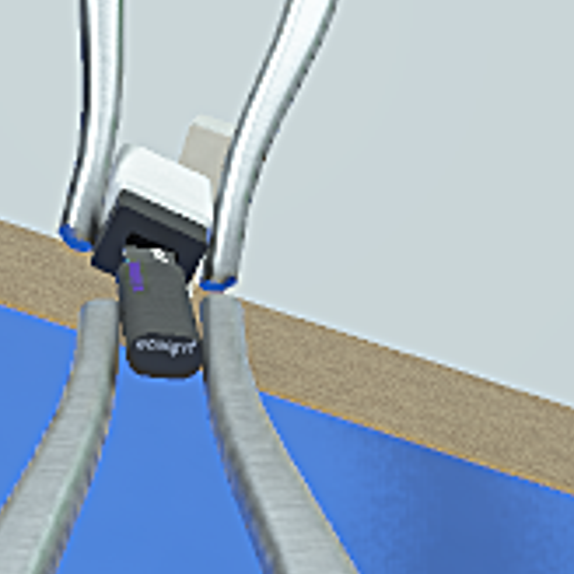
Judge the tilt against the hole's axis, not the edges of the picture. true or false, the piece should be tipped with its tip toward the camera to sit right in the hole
false
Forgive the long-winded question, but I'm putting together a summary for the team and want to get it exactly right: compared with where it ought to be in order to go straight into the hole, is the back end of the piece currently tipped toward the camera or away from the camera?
Away
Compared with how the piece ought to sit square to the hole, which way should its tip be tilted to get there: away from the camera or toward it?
Away from the camera
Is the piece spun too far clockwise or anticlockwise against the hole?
anticlockwise
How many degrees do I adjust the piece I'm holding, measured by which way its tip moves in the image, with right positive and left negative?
7°
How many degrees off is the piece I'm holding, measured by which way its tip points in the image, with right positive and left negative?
-7°
